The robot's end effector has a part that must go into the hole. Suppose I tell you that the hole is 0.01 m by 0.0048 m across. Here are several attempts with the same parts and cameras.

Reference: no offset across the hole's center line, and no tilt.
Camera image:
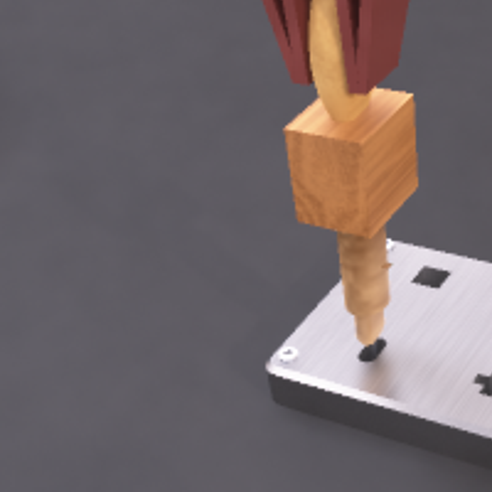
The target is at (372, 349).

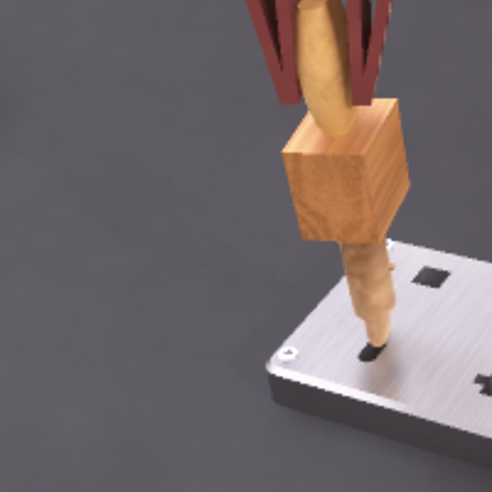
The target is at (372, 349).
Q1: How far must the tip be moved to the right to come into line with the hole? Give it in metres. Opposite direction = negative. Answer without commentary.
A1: -0.0024
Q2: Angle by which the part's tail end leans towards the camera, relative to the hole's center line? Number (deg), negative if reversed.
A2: 1.8

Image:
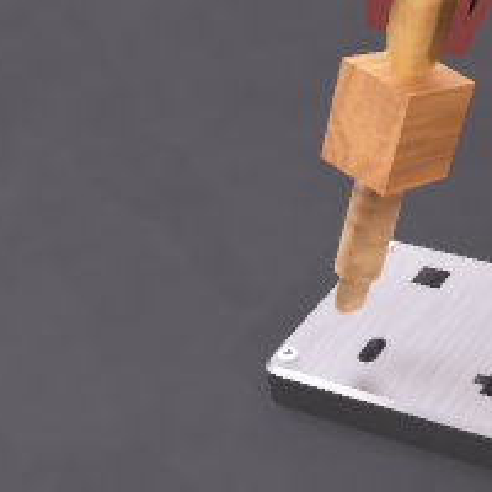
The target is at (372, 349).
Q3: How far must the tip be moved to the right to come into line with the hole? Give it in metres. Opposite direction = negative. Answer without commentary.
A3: 0.0047
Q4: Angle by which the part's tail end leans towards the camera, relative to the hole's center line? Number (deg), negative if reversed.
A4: -3.3

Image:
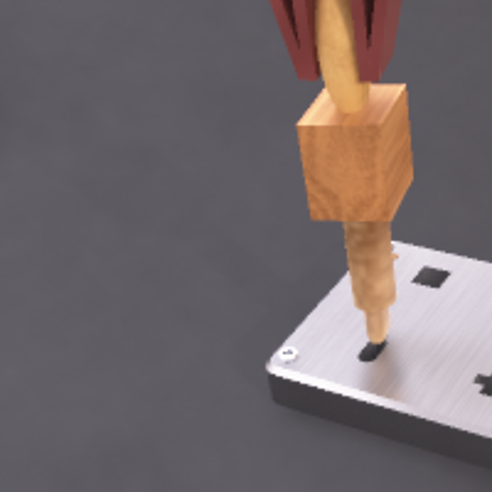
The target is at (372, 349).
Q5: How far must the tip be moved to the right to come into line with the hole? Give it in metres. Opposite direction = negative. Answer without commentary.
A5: -0.0021
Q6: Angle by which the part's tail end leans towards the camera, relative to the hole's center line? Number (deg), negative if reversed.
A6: -5.5

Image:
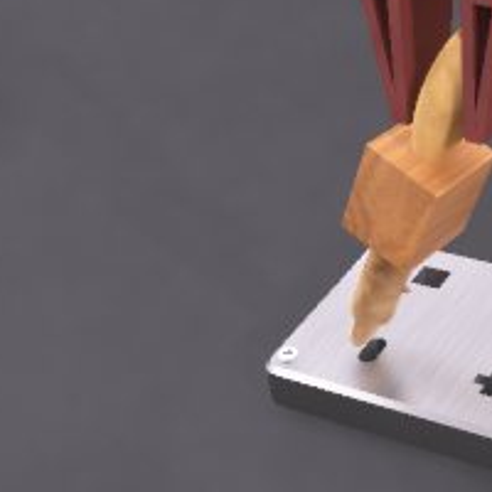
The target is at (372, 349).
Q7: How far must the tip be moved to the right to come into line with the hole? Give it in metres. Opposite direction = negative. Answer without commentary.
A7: 0.0023
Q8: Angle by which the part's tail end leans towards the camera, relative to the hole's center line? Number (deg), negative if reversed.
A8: 11.7

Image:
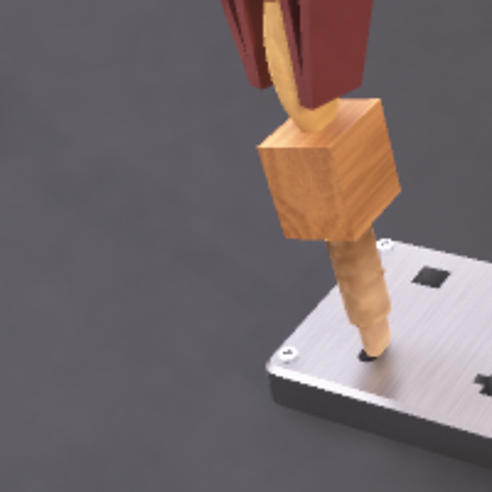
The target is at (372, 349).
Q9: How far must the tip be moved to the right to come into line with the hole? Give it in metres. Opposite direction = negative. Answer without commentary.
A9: -0.0017
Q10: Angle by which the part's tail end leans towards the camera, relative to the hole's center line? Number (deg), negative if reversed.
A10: -5.3

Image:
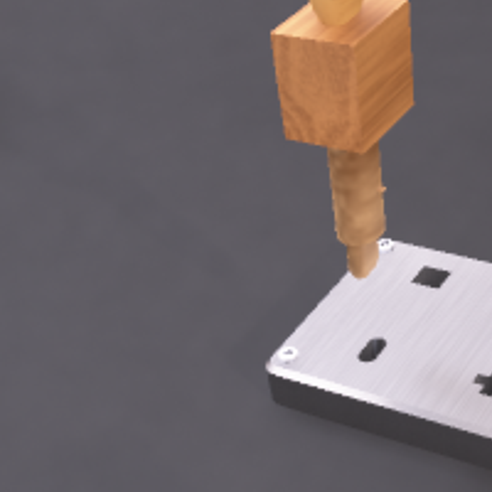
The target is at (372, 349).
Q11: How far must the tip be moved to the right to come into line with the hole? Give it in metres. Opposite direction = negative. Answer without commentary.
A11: 0.0000
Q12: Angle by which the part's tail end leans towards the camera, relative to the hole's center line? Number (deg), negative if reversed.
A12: -0.1

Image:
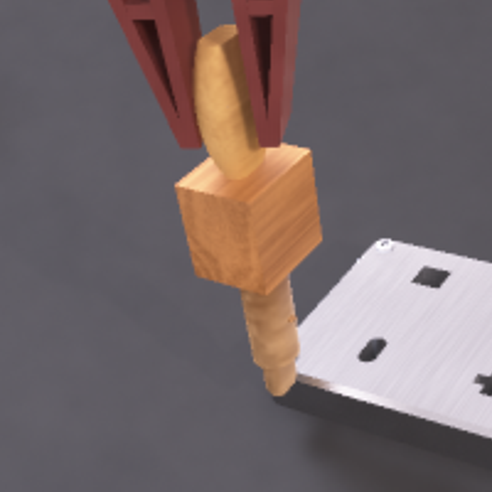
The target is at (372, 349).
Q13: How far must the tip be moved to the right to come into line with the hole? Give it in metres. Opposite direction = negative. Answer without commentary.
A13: 0.0226
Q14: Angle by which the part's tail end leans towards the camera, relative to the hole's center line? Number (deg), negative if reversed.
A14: 0.0
